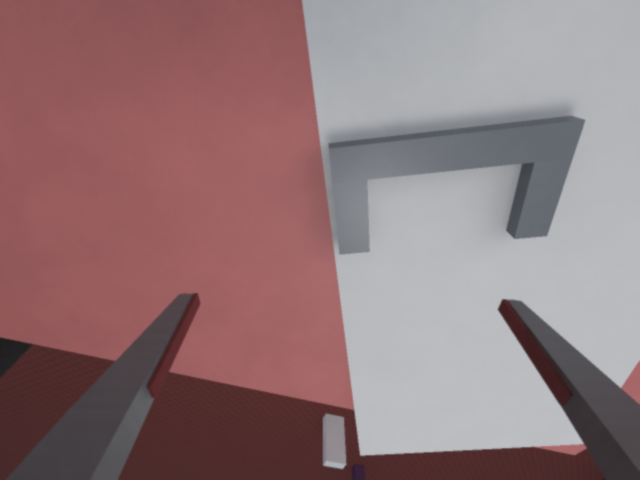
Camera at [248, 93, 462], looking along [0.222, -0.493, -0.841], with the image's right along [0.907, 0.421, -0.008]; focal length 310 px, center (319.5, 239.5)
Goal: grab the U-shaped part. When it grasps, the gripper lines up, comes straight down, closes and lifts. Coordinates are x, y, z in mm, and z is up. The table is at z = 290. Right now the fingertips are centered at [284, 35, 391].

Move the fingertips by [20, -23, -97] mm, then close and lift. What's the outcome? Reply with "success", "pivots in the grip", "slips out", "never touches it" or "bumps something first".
success

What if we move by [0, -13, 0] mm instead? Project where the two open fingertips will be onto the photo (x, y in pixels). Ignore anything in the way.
[190, 323] and [472, 329]

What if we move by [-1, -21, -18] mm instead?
[199, 301] and [437, 306]

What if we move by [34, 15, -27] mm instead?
[319, 250] and [560, 255]

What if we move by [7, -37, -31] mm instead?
[218, 309] and [420, 313]
